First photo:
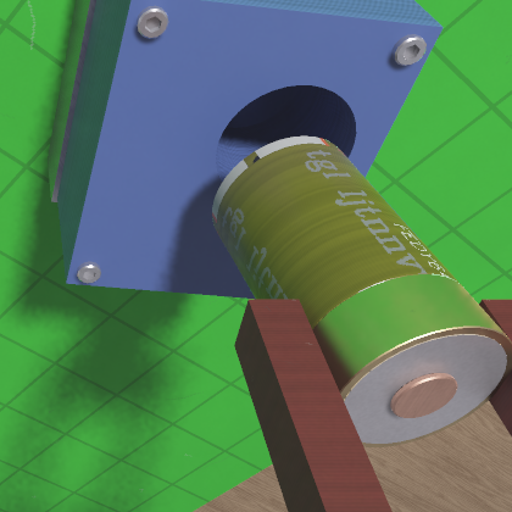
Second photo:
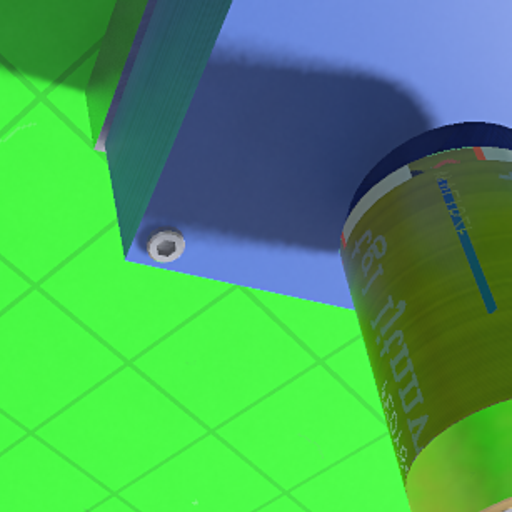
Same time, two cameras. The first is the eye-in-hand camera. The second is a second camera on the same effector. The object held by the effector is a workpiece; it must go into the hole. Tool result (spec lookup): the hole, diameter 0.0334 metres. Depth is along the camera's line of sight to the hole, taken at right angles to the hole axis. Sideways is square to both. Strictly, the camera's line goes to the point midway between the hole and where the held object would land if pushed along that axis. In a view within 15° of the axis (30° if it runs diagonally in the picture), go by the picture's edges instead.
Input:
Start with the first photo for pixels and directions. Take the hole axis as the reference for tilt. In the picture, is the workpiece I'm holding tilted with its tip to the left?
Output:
Yes
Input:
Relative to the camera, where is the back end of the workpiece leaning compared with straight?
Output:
Away from the camera
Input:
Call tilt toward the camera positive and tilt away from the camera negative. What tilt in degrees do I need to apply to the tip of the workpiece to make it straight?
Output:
-5°
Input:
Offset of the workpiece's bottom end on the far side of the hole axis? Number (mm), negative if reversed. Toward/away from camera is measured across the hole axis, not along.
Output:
+3
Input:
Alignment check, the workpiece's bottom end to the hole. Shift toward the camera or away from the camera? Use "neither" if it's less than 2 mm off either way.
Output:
Toward
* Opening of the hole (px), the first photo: (284, 147)
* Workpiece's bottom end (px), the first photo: (279, 195)
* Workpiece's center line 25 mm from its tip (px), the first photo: (327, 263)
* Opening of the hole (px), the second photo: (445, 210)
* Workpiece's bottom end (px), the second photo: (445, 229)
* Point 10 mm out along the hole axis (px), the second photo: (464, 243)
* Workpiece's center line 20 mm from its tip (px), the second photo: (479, 319)
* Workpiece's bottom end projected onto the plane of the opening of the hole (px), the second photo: (422, 189)
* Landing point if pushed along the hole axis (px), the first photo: (265, 167)
